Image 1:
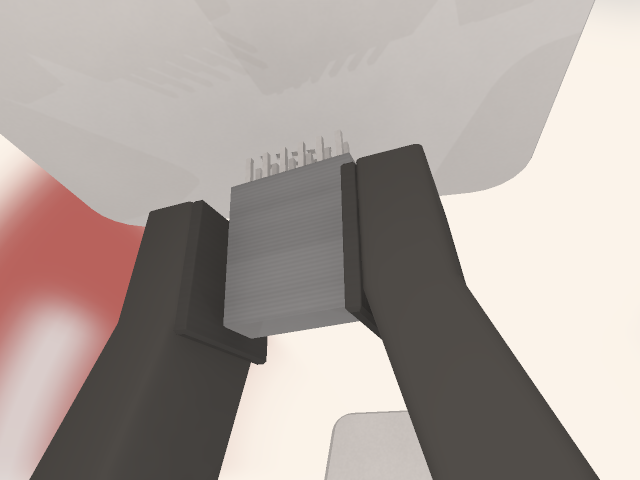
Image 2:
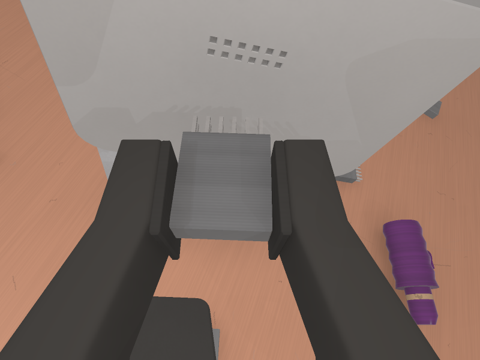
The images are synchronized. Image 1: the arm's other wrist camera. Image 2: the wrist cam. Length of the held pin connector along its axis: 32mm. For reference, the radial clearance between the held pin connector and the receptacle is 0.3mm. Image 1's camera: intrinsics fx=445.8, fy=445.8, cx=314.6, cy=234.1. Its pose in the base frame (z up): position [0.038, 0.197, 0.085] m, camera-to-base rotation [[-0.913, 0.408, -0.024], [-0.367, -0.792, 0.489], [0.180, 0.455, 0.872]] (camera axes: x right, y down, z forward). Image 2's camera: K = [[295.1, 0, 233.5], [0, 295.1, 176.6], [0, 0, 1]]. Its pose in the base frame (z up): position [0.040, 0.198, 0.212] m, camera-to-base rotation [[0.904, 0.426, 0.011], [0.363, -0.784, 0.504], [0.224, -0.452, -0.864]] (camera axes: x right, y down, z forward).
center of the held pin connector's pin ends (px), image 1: (296, 151)
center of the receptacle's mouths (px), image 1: (305, 158)
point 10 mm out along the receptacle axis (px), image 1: (305, 196)
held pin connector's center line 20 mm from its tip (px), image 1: (299, 251)
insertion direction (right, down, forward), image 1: [-0.01, -0.89, 0.46]
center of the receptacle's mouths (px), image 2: (247, 53)
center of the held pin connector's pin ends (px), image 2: (228, 121)
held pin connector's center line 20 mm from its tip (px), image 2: (224, 187)
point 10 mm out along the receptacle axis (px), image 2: (247, 83)
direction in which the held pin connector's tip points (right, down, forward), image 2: [0.04, -0.88, 0.47]
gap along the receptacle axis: 10.0 mm
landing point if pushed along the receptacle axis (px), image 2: (228, 94)
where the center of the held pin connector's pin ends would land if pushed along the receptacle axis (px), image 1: (296, 110)
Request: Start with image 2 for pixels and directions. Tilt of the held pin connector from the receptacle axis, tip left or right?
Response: right
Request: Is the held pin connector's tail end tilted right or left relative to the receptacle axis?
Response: left
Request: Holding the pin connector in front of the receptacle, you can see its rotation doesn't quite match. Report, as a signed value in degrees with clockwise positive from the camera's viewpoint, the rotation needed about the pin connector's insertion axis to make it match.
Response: +13 degrees
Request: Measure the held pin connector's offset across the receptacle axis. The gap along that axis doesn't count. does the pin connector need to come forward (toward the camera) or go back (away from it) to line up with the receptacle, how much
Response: forward, 14.2 mm
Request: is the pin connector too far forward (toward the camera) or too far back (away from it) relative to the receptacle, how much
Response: too far back, 14.2 mm
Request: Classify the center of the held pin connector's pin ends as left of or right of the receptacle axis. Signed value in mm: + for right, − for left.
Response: -4.8
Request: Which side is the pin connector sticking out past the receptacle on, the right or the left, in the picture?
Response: left
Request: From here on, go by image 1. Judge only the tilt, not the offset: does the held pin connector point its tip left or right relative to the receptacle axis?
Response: left
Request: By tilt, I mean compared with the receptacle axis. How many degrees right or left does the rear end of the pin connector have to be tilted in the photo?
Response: 2° left.
